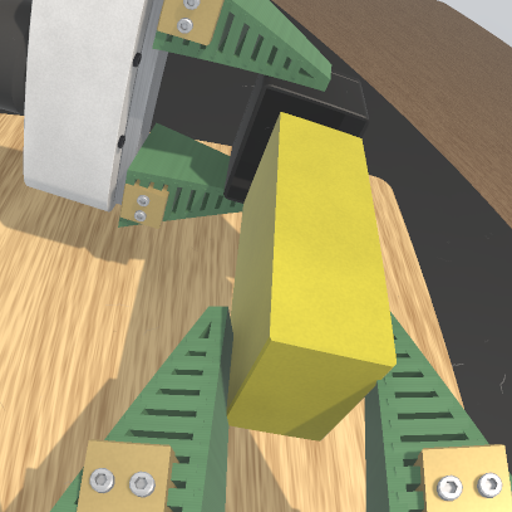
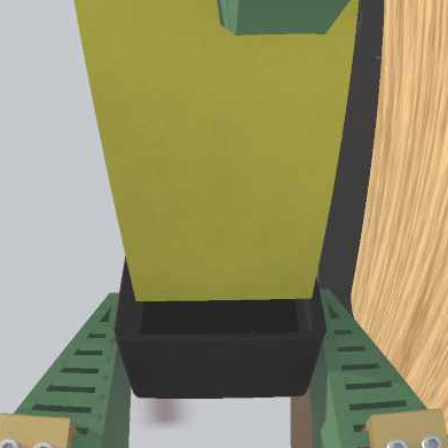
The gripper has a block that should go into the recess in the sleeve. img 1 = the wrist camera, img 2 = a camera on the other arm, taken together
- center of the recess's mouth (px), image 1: [292, 160]
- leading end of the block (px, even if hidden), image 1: [299, 171]
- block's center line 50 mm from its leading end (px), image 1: [300, 280]
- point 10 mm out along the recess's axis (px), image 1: [292, 177]
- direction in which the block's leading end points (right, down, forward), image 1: [0.02, -0.76, 0.65]
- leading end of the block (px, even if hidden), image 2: [222, 257]
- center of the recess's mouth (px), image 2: [219, 277]
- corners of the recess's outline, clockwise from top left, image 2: [133, 232], [302, 229], [321, 331], [118, 334]
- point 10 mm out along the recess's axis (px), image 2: [218, 249]
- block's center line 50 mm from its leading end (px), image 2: [218, 66]
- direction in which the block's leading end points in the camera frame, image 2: [0.07, 0.67, 0.74]
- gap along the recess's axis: 4.0 mm
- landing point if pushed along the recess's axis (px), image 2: [222, 268]
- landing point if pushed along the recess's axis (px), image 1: [299, 165]

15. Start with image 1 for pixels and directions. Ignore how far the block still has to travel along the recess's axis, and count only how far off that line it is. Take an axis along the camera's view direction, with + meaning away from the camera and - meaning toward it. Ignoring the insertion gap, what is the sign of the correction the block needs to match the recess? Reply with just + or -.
-

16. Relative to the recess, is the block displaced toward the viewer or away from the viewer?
Away from the viewer

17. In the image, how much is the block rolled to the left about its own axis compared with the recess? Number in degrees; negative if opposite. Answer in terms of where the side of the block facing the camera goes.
0

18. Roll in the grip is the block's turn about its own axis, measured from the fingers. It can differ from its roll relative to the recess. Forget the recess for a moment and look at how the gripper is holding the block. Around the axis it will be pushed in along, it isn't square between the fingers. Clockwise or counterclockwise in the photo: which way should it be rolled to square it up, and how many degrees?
counterclockwise, 20 degrees

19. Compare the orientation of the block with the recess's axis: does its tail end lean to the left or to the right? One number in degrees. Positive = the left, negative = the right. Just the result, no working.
0

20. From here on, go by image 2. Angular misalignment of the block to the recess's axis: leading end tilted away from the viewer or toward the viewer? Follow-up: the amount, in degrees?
0°
